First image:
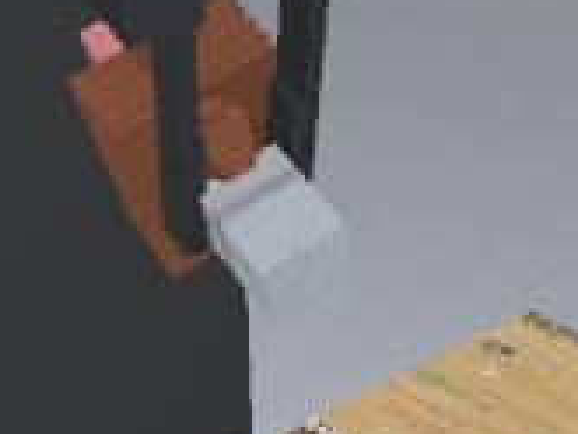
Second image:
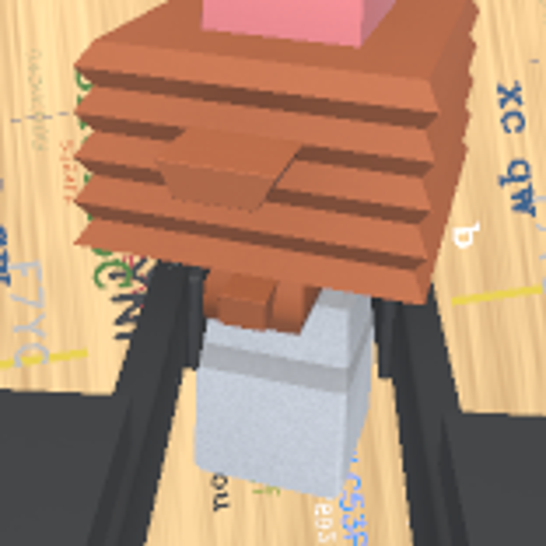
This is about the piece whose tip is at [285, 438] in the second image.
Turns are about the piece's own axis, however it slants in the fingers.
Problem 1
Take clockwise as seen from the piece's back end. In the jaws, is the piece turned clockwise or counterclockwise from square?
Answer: clockwise

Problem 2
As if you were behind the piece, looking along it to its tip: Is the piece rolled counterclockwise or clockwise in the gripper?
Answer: clockwise

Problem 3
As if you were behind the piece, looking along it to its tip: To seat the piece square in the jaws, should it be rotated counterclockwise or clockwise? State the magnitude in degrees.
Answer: counterclockwise, 14°

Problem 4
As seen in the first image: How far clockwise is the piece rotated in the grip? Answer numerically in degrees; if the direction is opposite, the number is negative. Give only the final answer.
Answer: -14
